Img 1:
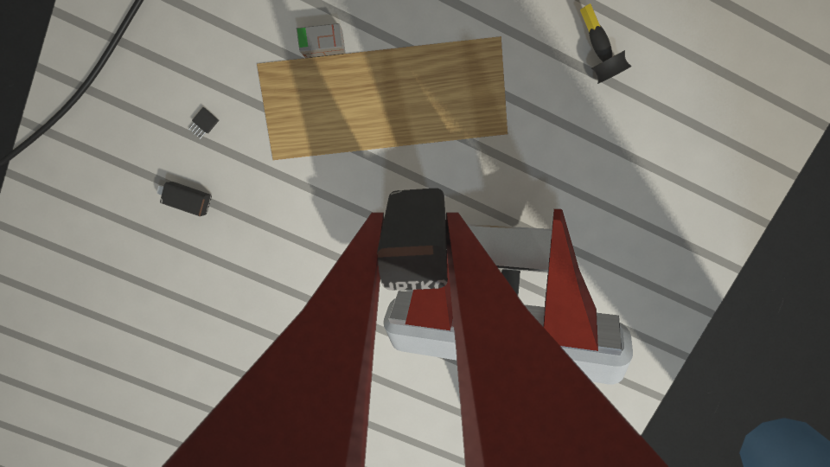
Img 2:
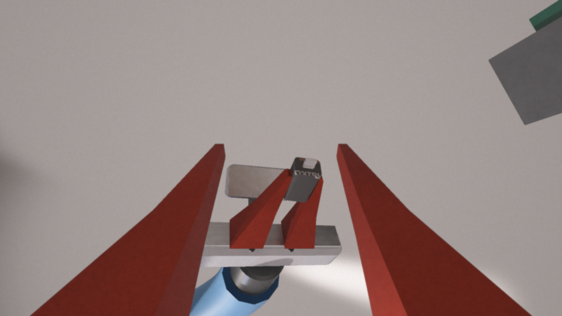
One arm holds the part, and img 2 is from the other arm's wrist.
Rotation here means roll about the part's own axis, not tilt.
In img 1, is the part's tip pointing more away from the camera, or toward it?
away
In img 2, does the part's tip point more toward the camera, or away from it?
toward
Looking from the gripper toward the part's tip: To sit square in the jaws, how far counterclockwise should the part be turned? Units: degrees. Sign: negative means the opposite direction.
-5.8
